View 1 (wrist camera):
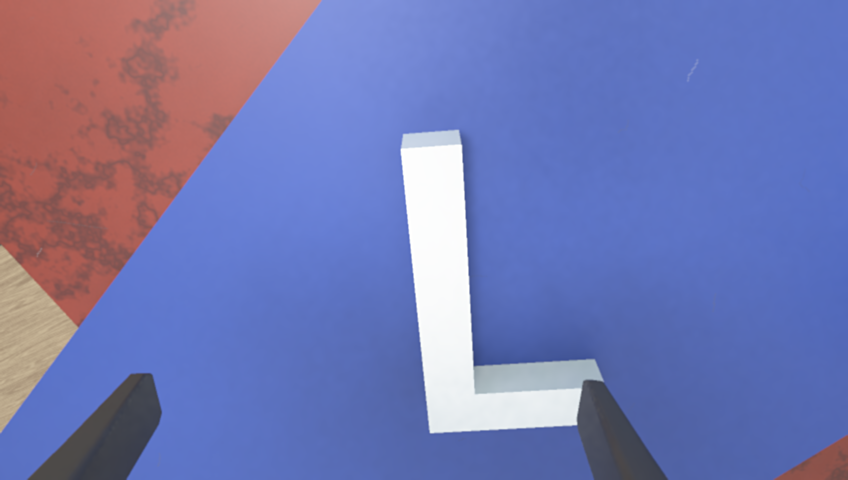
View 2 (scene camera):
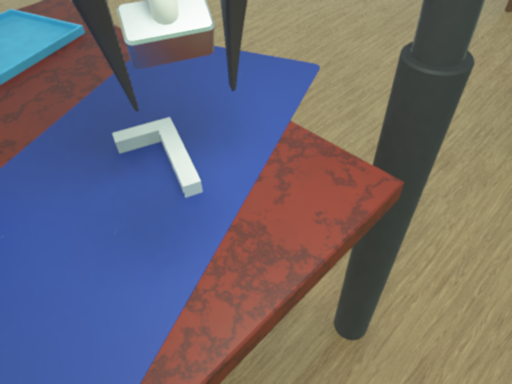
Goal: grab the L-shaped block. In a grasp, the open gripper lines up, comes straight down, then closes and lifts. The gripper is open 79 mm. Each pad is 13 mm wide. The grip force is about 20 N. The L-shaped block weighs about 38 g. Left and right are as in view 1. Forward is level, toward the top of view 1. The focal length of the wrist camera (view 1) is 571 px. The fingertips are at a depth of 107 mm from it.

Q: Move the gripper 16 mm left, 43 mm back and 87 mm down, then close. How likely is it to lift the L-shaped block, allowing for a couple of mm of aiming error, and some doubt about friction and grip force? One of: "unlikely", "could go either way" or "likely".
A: unlikely
